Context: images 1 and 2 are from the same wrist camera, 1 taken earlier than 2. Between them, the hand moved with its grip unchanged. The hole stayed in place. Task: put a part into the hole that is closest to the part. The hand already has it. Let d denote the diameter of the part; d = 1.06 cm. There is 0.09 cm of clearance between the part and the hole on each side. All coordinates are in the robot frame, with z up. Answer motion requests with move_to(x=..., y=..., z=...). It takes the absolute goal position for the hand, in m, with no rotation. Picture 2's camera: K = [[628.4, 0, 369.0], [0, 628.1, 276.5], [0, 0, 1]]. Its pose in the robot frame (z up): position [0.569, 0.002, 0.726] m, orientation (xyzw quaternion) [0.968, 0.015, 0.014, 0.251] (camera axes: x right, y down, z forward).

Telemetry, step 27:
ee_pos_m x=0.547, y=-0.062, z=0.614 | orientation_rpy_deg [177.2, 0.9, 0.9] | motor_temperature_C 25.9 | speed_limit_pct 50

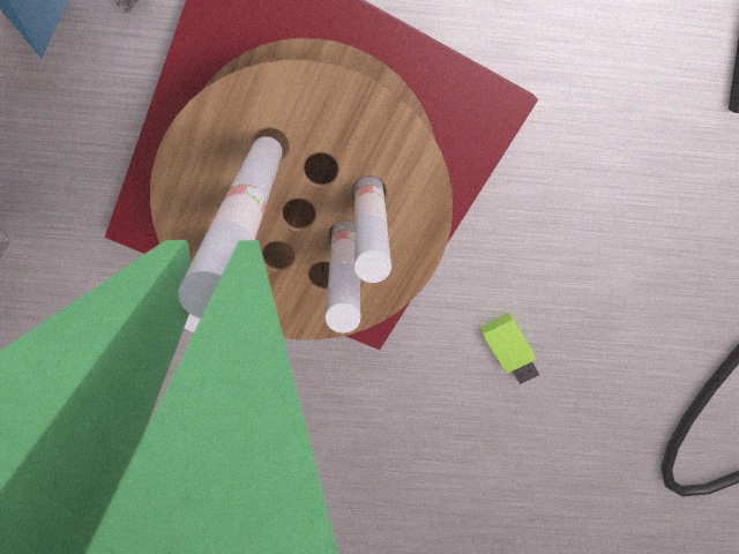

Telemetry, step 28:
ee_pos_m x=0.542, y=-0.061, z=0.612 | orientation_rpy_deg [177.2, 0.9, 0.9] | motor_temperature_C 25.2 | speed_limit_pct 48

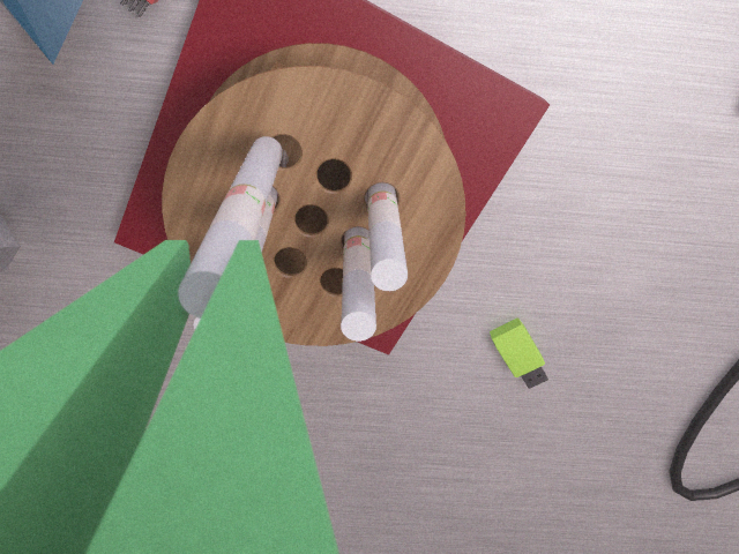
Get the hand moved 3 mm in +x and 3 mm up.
move_to(x=0.545, y=-0.061, z=0.615)
